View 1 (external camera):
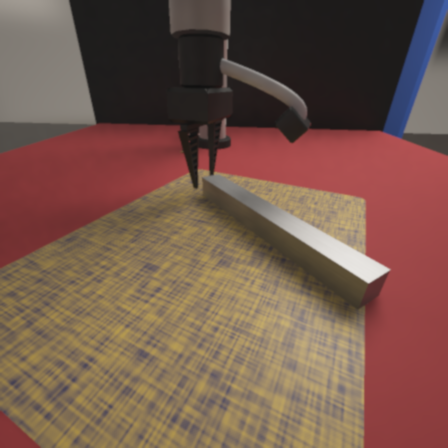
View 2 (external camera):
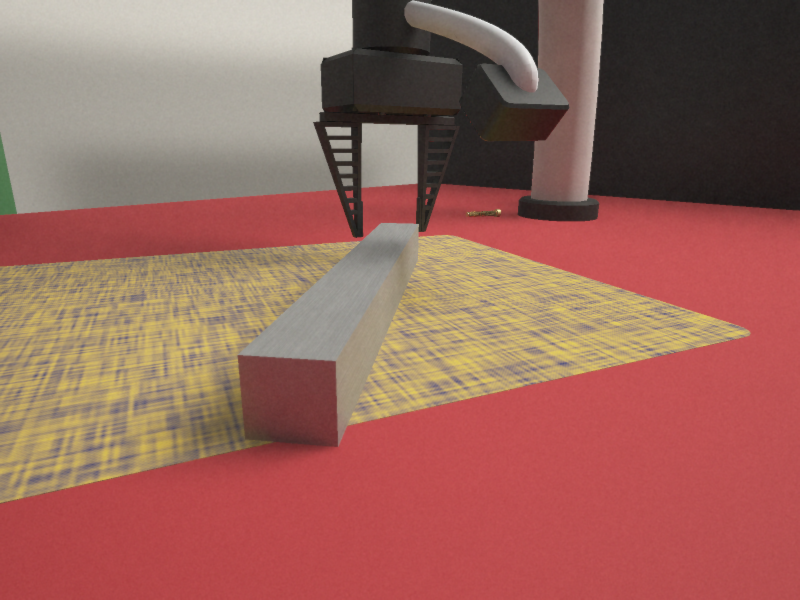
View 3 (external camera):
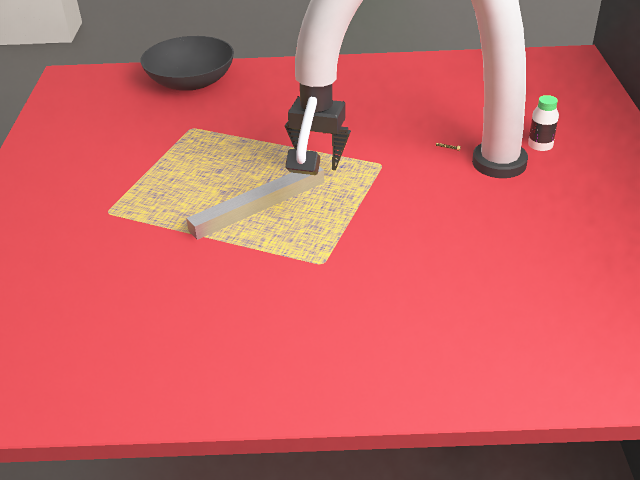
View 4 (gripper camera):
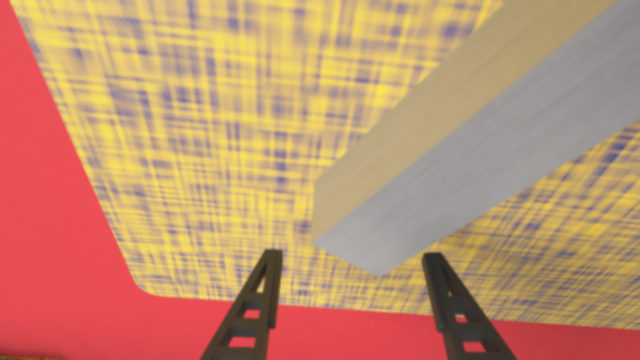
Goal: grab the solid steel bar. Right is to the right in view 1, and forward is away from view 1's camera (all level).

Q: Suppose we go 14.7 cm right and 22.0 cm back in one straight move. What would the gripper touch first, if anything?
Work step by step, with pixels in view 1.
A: Path of the gripper's tip: (204, 181) to (406, 303)
Height above the table: 1.7 cm to 1.7 cm
After 1.8 cm, a finger hits the solid steel bar at (218, 174).
Answer: The solid steel bar
